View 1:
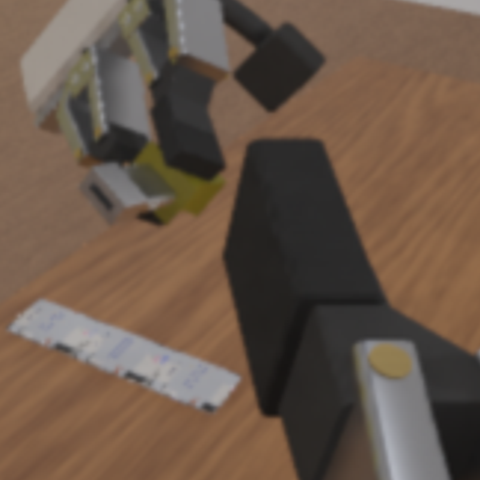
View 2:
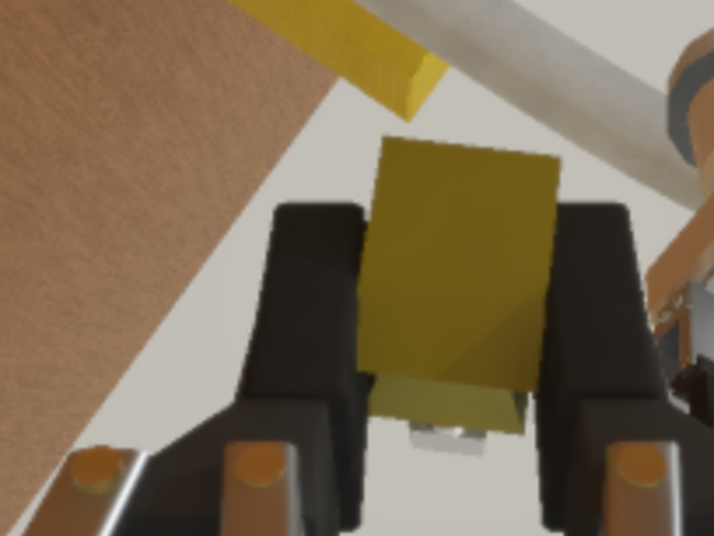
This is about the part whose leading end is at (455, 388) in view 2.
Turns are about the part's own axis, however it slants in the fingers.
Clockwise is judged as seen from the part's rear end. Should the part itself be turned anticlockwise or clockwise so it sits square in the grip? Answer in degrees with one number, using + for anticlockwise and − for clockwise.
+7.5
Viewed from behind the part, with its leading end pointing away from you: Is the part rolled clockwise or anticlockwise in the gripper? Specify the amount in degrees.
clockwise, 7.5°
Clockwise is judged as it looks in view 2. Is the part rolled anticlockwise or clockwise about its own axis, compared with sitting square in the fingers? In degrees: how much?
clockwise, 7.5°
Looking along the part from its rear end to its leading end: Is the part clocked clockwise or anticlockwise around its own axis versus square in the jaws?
clockwise
